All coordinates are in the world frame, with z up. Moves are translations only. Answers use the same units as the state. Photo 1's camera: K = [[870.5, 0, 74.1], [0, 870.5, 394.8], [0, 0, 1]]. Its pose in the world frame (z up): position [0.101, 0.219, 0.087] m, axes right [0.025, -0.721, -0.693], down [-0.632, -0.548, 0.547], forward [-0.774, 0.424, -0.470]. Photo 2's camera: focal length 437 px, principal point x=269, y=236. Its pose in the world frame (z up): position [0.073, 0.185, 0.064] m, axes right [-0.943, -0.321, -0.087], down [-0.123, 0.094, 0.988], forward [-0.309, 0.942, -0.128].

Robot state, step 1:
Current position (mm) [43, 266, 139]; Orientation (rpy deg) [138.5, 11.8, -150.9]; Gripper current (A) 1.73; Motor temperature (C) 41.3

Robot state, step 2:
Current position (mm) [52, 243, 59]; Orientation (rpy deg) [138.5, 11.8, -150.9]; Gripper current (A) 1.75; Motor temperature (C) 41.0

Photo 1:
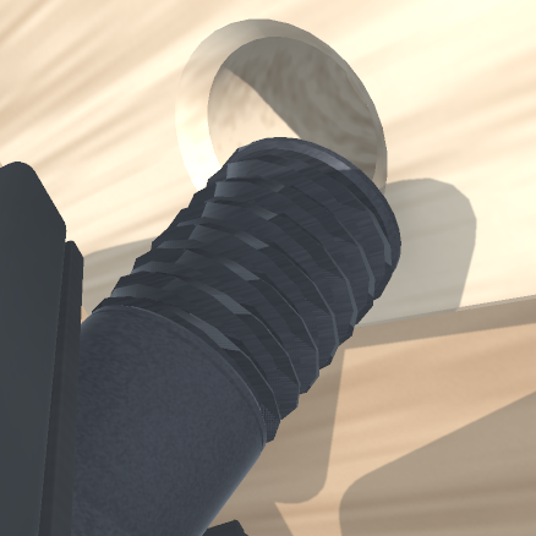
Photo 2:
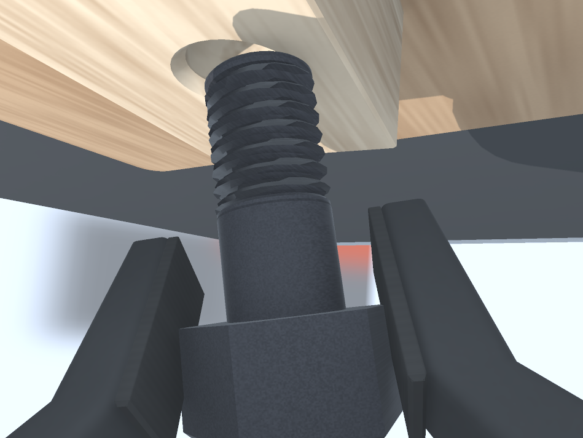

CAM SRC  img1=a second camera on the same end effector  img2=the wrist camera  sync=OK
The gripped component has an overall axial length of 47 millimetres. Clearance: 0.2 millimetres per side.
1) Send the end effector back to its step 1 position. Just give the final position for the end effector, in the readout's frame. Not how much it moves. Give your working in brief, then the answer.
Now at [52, 243, 59]
Move by [-9, 23, 80]
x: 52 - 9 = 43
y: 243 + 23 = 266
z: 59 + 80 = 139
Final answer: [43, 266, 139]
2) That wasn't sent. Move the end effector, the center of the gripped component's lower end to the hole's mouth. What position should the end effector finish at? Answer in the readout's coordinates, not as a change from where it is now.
[54, 249, 56]
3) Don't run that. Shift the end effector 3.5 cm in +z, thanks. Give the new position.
[52, 243, 94]
